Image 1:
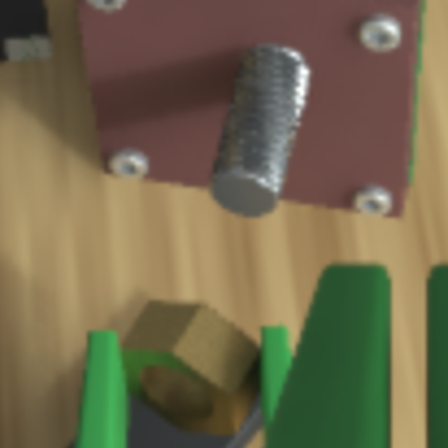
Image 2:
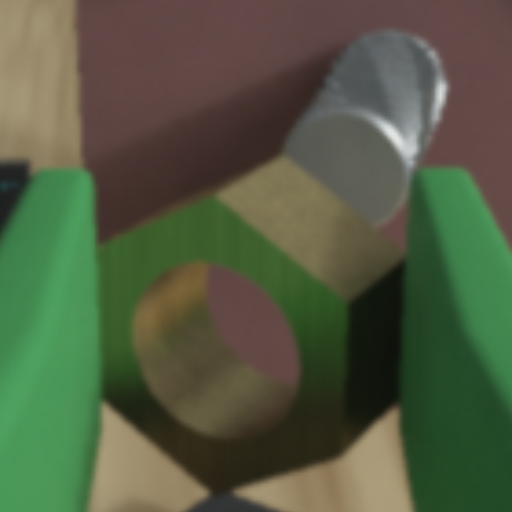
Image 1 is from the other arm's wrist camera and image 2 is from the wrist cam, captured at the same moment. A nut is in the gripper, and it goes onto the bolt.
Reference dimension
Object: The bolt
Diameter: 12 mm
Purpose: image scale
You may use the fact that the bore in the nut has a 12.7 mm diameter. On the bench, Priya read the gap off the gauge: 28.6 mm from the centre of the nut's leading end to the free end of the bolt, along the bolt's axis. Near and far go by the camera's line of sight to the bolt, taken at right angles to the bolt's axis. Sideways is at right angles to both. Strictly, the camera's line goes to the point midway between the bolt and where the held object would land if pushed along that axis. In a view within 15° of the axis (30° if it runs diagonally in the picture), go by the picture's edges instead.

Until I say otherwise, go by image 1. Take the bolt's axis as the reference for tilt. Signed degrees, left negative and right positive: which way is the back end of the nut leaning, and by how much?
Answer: -15°
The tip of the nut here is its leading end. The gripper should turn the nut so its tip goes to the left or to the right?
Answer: So the tip goes to the left.
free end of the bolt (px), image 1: (243, 196)
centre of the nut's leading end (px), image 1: (207, 342)
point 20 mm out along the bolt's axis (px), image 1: (218, 297)
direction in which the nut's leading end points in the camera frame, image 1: [0.41, -0.77, 0.49]
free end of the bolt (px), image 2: (344, 173)
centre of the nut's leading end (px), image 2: (282, 301)
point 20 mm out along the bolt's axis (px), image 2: (302, 258)
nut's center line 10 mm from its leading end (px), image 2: (215, 351)
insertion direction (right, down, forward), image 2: [0.21, -0.41, 0.89]
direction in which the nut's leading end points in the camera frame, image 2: [0.47, -0.35, 0.81]
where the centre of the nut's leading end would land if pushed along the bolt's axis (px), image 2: (346, 171)
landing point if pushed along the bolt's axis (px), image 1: (244, 195)
